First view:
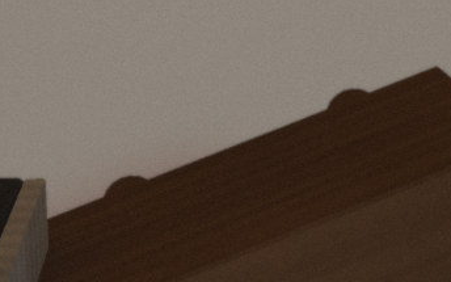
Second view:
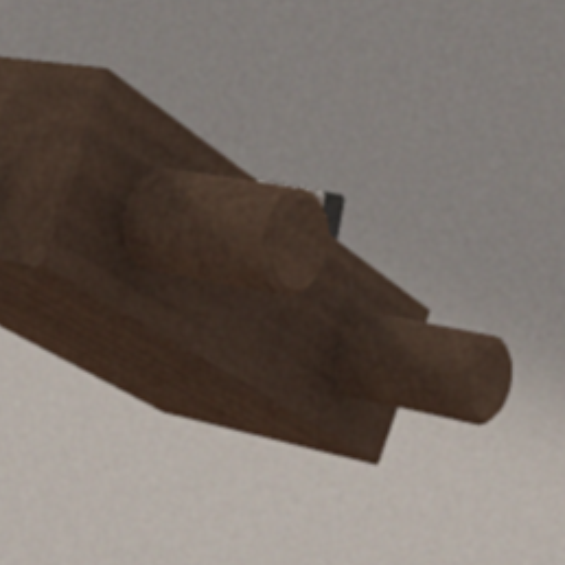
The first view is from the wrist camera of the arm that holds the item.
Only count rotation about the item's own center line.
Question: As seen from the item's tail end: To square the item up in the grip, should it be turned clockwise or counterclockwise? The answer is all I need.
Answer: Clockwise
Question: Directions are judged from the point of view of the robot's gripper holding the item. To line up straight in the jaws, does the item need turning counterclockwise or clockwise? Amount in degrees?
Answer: Clockwise, 18.4°
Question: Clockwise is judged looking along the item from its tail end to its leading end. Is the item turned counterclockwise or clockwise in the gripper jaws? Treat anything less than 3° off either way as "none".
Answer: Counterclockwise
